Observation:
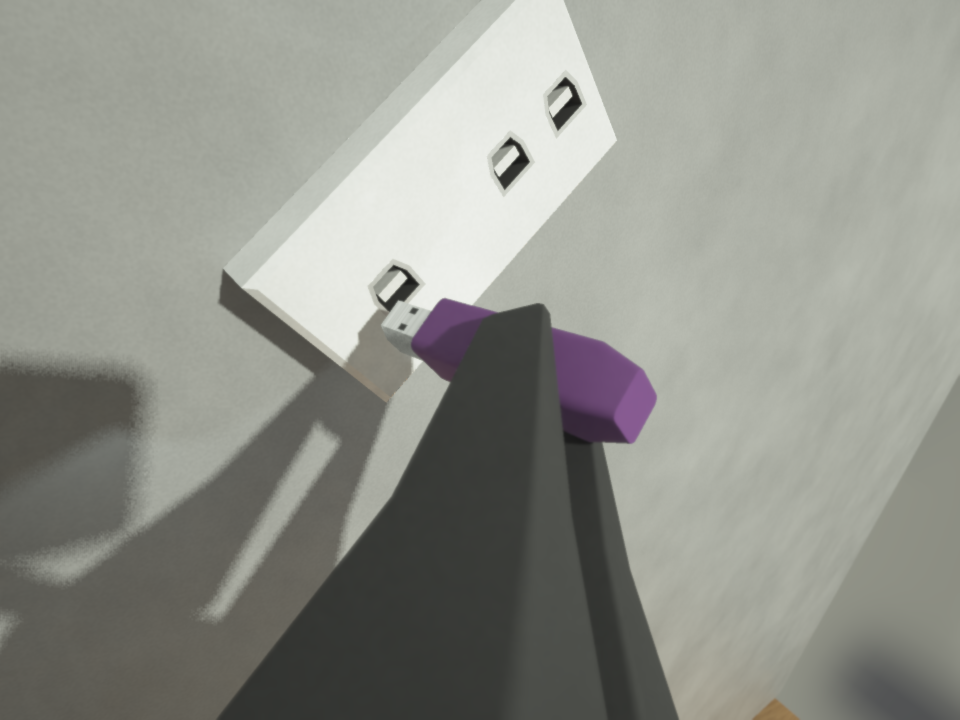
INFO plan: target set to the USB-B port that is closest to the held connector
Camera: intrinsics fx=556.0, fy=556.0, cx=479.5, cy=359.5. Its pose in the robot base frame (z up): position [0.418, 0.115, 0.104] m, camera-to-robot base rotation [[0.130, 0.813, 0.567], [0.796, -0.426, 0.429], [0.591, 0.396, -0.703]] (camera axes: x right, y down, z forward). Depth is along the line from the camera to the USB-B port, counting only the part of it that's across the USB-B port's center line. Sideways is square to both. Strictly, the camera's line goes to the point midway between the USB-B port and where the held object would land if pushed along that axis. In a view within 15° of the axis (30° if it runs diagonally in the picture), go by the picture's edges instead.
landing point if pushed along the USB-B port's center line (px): [383, 311]
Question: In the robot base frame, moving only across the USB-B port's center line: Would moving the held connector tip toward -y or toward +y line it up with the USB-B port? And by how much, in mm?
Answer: +y, 3.6 mm
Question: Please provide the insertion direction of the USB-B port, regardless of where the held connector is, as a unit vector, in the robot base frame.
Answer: [0.00, 0.00, -1.00]
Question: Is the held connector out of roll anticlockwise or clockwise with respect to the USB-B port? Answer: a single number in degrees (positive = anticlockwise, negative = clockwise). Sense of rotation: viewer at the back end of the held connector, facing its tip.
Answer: 0
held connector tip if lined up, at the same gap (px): [413, 299]
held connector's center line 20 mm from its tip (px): [475, 350]
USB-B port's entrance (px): [394, 287]
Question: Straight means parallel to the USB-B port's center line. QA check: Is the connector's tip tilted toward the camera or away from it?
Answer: The tip is tilted 2° toward the camera.
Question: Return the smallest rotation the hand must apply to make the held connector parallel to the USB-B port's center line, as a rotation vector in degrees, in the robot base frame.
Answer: [9, 4, 0]
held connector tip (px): [400, 323]
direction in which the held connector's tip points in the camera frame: [-0.70, -0.26, 0.66]
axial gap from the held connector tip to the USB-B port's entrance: 7.0 mm
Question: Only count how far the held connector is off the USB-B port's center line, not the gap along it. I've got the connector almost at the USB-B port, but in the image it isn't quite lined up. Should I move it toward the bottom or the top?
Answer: top
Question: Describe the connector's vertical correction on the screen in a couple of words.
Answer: Move it up
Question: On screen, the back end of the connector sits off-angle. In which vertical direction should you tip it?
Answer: Down
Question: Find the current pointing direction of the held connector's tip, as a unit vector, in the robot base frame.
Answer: [0.08, -0.16, -0.98]
